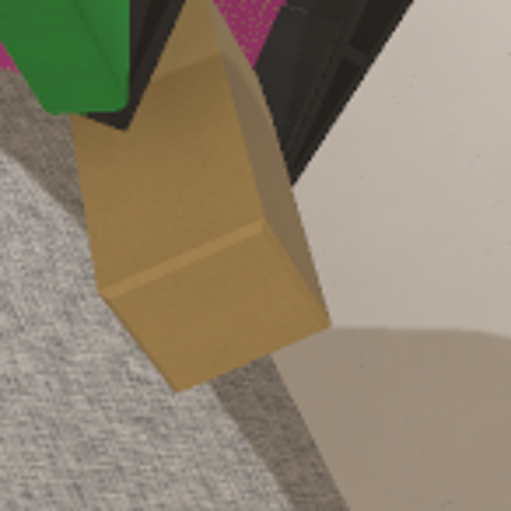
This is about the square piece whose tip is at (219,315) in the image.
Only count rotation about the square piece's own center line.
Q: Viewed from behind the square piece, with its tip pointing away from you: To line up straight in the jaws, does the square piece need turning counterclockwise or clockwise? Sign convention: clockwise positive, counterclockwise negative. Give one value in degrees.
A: 19
